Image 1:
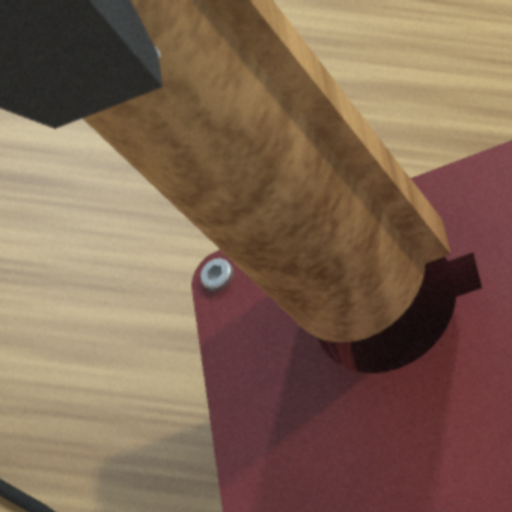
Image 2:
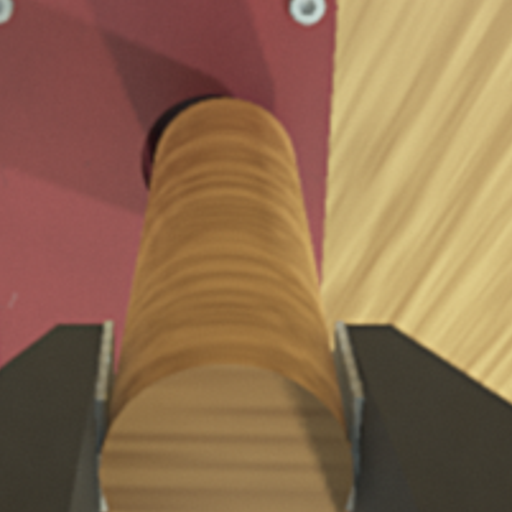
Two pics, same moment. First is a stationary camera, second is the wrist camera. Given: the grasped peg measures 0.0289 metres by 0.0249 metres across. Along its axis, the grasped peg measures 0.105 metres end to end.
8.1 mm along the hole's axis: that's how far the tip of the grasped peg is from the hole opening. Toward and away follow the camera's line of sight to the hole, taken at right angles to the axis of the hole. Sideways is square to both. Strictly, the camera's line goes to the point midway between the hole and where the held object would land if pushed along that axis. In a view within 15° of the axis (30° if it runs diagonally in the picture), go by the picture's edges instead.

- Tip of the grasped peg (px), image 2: (224, 168)

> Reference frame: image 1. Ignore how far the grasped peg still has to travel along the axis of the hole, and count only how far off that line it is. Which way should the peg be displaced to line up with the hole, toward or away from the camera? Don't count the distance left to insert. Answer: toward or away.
toward
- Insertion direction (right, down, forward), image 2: [0.02, -0.47, 0.88]
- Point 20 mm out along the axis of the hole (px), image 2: (210, 199)
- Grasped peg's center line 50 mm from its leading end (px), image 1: (214, 120)
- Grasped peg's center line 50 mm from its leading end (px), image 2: (225, 271)
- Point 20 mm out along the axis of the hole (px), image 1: (338, 248)
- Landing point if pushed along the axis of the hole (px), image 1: (371, 293)
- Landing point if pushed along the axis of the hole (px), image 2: (224, 154)
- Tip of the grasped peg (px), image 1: (354, 272)

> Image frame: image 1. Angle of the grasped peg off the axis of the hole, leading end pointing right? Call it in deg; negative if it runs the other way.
1.7

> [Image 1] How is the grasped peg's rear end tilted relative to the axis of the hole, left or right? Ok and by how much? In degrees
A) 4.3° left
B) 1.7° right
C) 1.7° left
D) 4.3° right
C
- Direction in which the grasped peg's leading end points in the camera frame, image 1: [0.42, 0.38, 0.82]
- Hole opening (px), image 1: (383, 303)
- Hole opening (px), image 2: (209, 163)

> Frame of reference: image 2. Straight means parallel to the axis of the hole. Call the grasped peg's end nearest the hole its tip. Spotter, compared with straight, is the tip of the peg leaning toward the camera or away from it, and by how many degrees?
Away from the camera, 1.5°

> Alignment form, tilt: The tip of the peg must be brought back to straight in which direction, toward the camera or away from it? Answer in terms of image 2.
The tip must be brought back 1.5° toward the camera.
